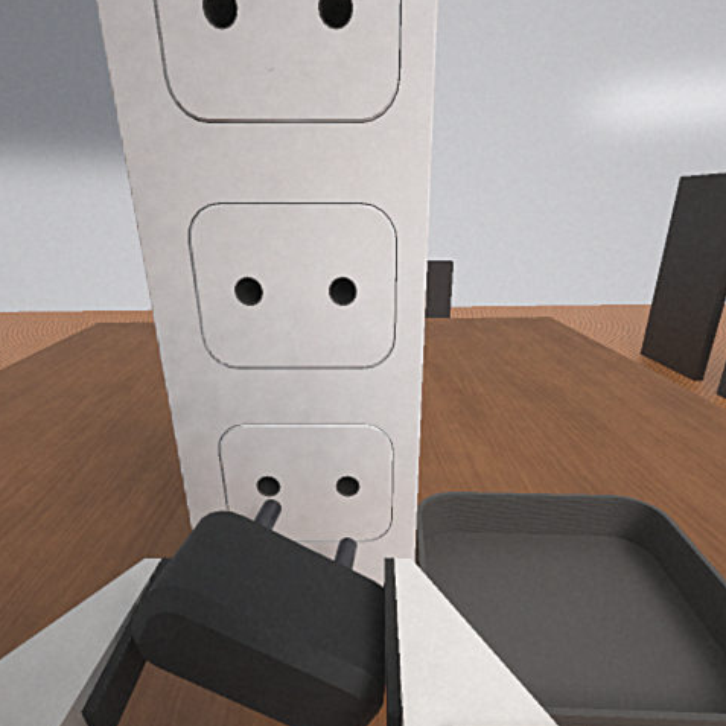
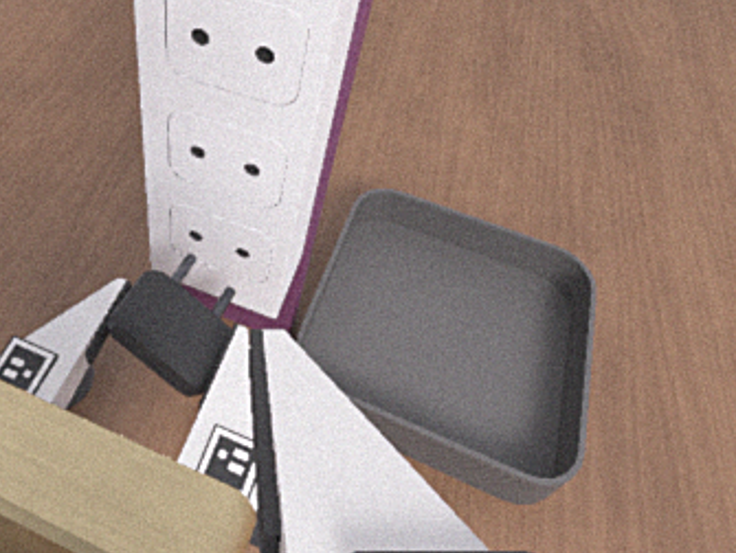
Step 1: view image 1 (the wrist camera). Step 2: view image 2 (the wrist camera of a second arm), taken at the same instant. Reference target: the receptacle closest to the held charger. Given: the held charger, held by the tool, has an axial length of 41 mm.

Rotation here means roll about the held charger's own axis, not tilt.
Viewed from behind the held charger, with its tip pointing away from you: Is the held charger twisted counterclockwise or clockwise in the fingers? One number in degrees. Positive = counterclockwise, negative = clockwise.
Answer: -28
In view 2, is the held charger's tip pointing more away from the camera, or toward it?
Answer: away
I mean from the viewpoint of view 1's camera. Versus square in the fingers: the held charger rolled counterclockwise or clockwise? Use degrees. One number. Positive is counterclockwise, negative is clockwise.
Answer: -28
